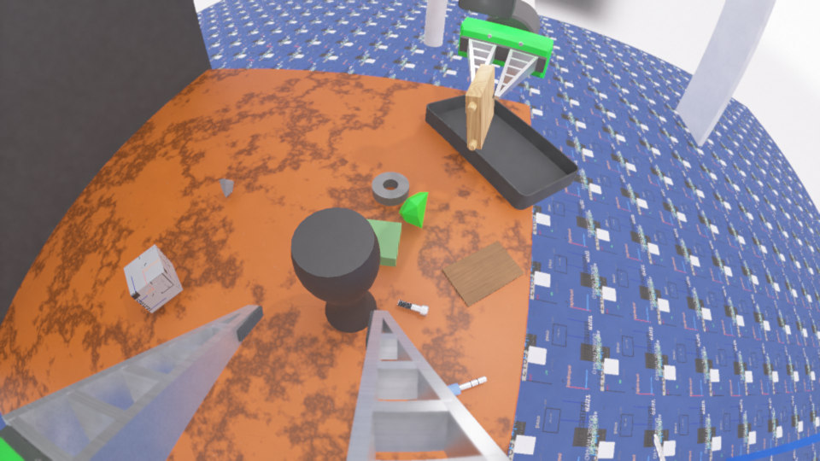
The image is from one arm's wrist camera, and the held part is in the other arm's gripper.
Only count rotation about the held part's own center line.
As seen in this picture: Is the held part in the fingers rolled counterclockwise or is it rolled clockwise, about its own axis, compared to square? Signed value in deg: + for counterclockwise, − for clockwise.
9

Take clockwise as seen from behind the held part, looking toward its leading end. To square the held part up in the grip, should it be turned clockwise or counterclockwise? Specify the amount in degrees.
9° counterclockwise

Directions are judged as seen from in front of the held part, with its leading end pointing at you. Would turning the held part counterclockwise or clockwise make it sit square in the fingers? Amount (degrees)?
9° clockwise

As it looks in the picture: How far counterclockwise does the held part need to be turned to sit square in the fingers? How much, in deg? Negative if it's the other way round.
-9
